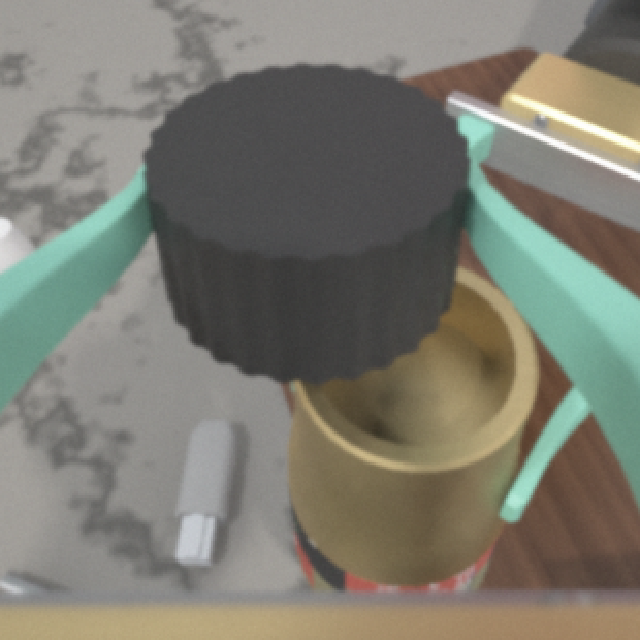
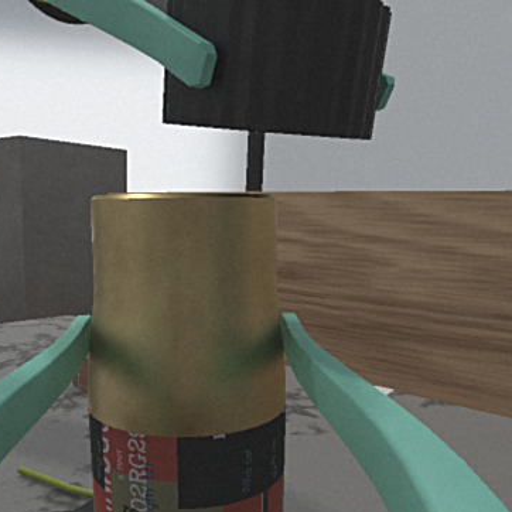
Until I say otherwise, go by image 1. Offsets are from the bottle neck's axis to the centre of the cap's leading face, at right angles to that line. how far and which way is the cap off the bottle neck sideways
20 mm left
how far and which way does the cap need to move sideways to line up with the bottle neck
20 mm right
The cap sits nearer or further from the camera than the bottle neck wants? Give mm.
Further, 7 mm.
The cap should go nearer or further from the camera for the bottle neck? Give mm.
Nearer, 7 mm.
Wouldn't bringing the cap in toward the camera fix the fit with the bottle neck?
Yes
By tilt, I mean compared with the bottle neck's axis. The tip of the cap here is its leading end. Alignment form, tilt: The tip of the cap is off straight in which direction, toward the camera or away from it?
The tip is off straight by 9° toward the camera.
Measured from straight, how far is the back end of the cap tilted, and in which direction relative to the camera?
9°, away from the camera
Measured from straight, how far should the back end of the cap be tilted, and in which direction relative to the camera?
9°, toward the camera
